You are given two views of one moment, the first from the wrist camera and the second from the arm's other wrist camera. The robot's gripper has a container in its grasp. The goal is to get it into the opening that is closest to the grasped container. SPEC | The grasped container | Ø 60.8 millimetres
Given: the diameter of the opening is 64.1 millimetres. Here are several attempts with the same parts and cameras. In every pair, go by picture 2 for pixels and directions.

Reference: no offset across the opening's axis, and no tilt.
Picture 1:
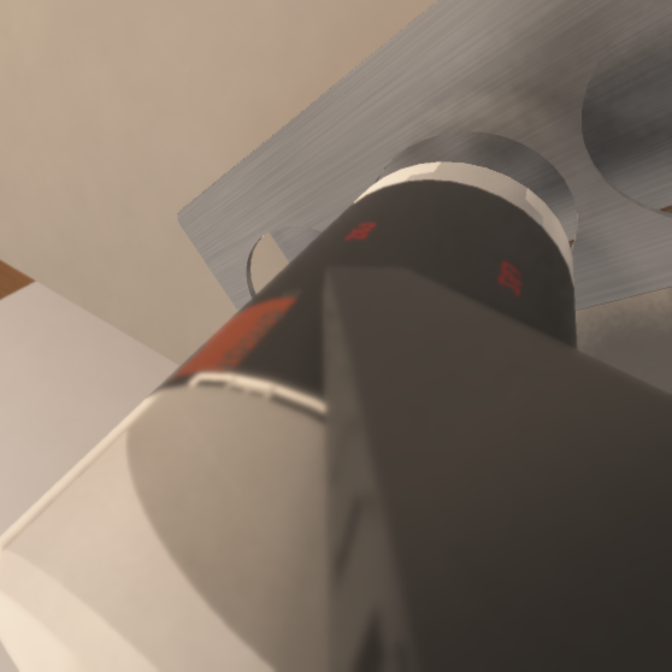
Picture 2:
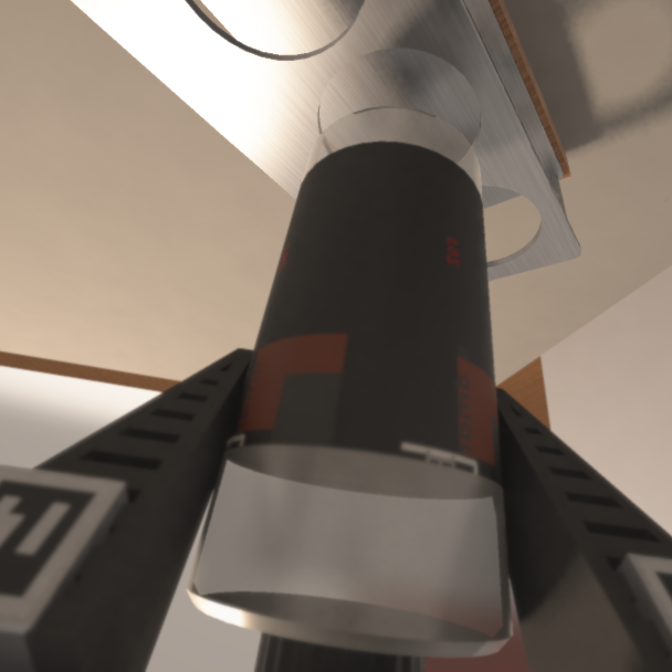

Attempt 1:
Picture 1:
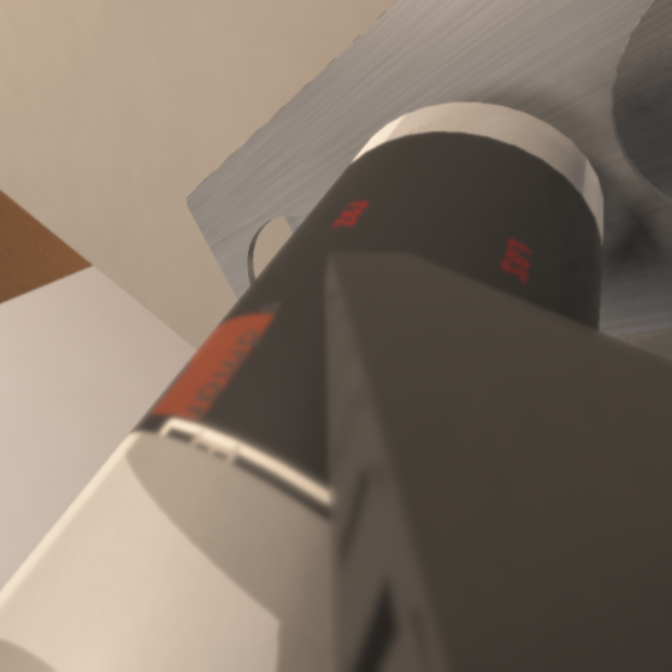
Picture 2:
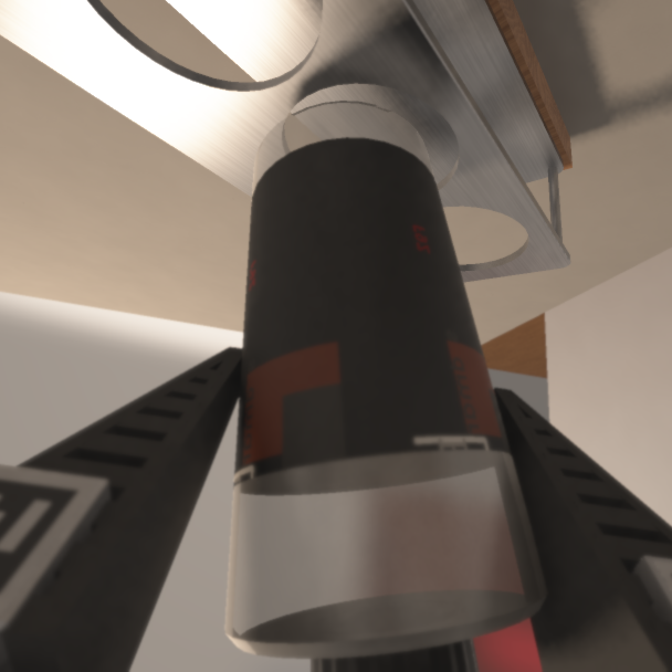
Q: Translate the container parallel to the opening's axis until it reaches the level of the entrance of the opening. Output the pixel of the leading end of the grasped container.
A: (346, 153)

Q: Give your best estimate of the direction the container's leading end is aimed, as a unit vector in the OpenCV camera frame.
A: [-0.10, -0.84, 0.54]
